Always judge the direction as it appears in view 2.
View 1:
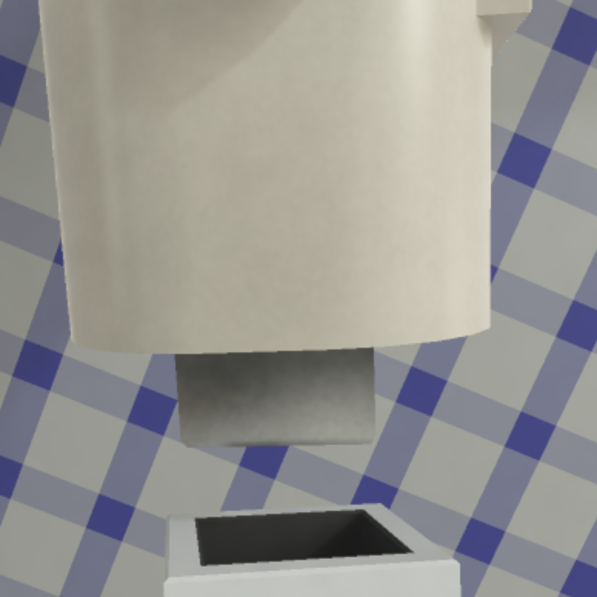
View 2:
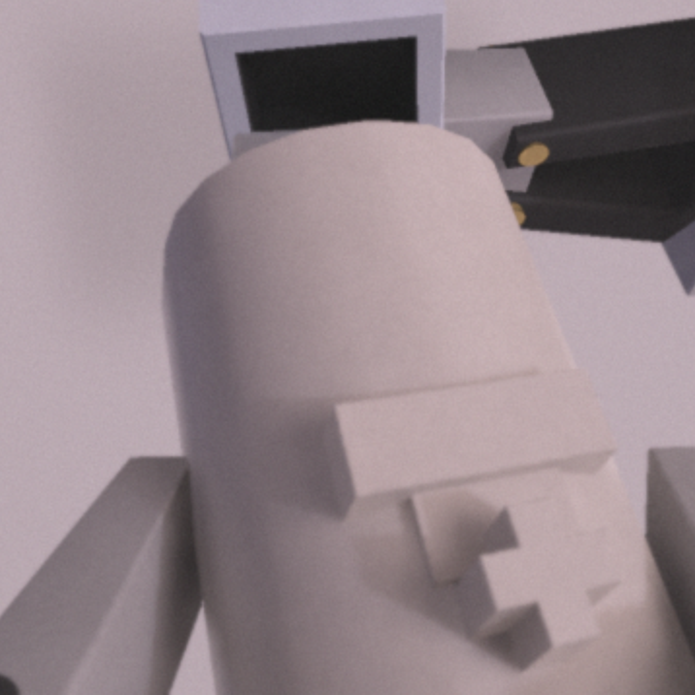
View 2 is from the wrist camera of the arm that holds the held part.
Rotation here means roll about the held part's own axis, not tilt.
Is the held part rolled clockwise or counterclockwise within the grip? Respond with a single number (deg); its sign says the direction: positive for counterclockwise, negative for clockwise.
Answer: -14
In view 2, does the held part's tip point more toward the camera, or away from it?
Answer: away
